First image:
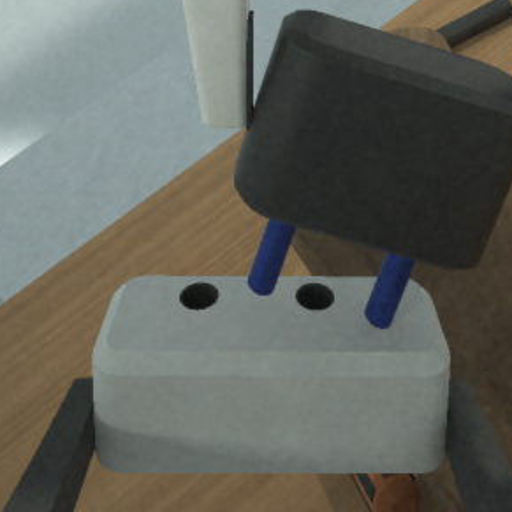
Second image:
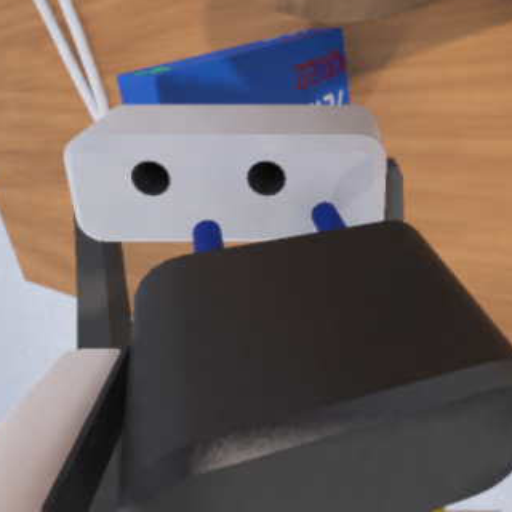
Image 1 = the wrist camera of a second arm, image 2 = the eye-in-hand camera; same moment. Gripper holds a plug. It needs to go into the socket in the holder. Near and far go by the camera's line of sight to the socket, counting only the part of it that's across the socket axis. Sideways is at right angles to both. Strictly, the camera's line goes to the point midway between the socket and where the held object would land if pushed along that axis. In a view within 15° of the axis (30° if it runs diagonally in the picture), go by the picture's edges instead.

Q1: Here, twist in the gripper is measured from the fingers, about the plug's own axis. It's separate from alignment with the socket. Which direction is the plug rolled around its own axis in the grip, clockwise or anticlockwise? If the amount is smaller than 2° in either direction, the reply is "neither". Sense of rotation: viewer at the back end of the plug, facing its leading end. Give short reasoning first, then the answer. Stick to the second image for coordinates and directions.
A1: Across its leading end, its midline runs from (192, 232) to (334, 209)
Square in the fingers, that would run from (192, 232) to (334, 209)
So it's rolled about 0°
Answer: neither

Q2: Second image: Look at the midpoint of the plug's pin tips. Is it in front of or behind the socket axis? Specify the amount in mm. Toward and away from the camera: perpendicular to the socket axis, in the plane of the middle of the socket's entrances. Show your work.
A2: The second image: leading end at (266, 220), socket at (208, 178)
The first image: leading end at (318, 303), socket at (257, 296)
Let g be the gap along the axis, d the offset away from the second image's camera, and s the offset to the right in the second image
s ≈ 11.1 mm
In the second image it looks 2.2 mm out along the axis: 0.49 g + 0.86 d - 0.12 s = 2.2
In the first image it looks -1.1 mm out along the axis: 0.79 g - 0.57 d - 0.23 s = -1.1
Solving: g = 3.4 mm, d = 2.2 mm
Answer: behind, 2.2 mm

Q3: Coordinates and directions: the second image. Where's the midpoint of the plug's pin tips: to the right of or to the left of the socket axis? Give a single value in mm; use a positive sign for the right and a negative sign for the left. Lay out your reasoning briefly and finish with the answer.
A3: Leading end at (266, 220), socket at (208, 178)
Gap along the axis ≈ 3.4 mm
Pushed straight in, it lands at (268, 210)
Its miss has a component of 67.2 px to the right
Scale that way ≈ 6.05 px/mm
Offset = 67.2 / 6.05 = 11.1 mm
Answer: +11.1

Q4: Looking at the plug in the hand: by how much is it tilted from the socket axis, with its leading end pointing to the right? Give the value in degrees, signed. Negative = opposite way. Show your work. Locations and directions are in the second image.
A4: Leading end at (266, 220)
30 mm back along its center line: (317, 368)
If it were straight, that would be at (233, 371)
The difference has a component of 79.2 px to the right
At about 9.28 px/mm, that's 79.2 / 9.28 = 8.5 mm
Its back end leans asin(8.5 / 30) = 16° that way, so its leading end points to the left
Answer: -16
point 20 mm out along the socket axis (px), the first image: (258, 182)
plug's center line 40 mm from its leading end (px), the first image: (405, 69)
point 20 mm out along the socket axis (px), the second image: (172, 249)
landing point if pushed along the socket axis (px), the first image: (318, 323)

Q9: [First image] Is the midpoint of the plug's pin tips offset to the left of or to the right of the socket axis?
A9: right

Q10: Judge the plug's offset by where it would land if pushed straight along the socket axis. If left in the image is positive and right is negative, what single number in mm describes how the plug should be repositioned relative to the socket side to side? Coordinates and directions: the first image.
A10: +9.8 mm
